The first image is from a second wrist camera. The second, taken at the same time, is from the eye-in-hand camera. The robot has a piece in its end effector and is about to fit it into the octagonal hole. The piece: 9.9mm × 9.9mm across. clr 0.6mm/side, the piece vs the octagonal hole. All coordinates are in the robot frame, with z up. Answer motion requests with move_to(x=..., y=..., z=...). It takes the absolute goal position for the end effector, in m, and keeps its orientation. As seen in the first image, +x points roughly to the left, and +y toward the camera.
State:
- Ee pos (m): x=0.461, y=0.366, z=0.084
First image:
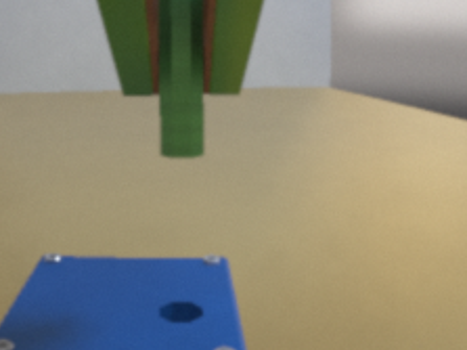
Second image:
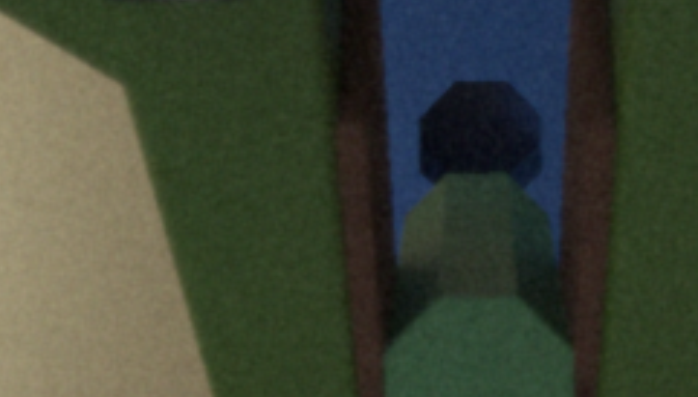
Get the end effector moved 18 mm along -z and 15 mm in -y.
move_to(x=0.461, y=0.351, z=0.066)

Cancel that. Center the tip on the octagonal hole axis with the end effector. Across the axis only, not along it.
move_to(x=0.461, y=0.366, z=0.084)
